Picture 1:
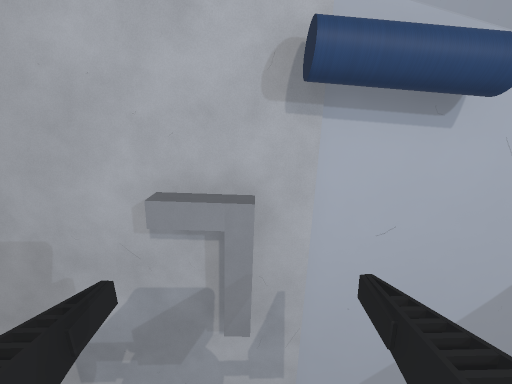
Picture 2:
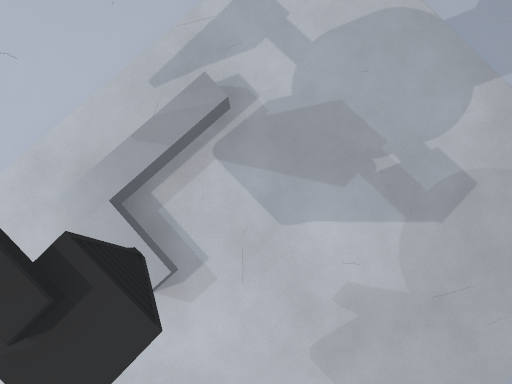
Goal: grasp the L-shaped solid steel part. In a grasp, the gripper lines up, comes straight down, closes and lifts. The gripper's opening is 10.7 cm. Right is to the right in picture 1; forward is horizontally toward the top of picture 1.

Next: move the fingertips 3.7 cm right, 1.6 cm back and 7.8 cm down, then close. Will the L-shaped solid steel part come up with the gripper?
Yes
